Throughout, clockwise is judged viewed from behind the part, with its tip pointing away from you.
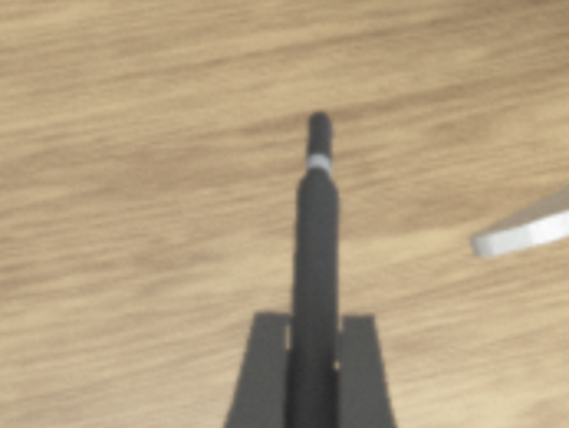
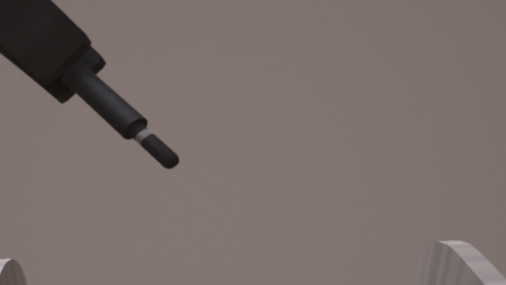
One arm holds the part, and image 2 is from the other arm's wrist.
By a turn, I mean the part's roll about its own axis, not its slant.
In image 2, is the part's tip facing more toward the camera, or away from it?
toward
